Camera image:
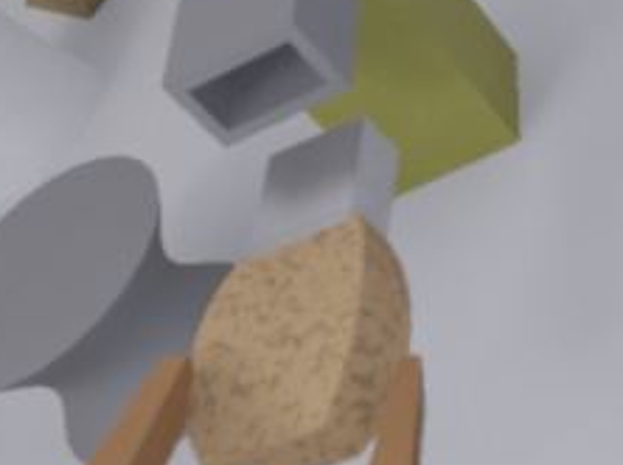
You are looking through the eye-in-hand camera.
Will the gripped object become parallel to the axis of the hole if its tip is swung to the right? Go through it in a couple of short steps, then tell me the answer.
Tip at (334, 151)
30 mm back along its center line: (297, 363)
If it were straight, that would be at (316, 356)
The difference has a component of 18.0 px to the left
At about 10.31 px/mm, that's 18.0 / 10.31 = 1.7 mm
Its back end leans asin(1.7 / 30) = 3° that way, so its tip points to the right
=> No
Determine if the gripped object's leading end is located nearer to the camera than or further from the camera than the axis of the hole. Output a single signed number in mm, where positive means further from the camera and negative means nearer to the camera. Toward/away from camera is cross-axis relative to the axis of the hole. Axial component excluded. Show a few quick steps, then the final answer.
Tip at (334, 151), hole at (257, 87)
Gap along the axis ≈ 6.3 mm
Pushed straight in, it lands at (337, 114)
Its miss has a component of 15.1 px further from the camera
Scale that way ≈ 6.56 px/mm
Offset = 15.1 / 6.56 = 2.3 mm
=> 2.3
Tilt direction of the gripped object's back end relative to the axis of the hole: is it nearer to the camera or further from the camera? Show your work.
If it were straight, the gripped object would be seen about 43° from end-on
It's seen about 46° from end-on
Its back end leans 46 - 43 = 3° further from the camera, so its tip points nearer to the camera
=> Further
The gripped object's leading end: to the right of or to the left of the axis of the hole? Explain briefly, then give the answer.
Tip at (334, 151), hole at (257, 87)
Gap along the axis ≈ 6.3 mm
Pushed straight in, it lands at (337, 114)
Its miss has a component of 82.9 px to the right
Scale that way ≈ 9.07 px/mm
Offset = 82.9 / 9.07 = 9.1 mm
=> Right
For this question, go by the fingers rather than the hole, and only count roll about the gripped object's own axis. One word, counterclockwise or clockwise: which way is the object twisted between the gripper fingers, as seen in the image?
counterclockwise
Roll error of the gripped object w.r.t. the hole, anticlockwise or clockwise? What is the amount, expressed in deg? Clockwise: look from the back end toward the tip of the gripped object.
Anticlockwise, 1°
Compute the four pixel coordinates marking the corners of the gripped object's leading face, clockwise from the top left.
(272, 154), (364, 114), (396, 148), (306, 186)
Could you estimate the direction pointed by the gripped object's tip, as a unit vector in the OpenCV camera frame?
[-0.03, -0.77, 0.64]
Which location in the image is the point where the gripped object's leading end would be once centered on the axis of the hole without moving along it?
(252, 125)
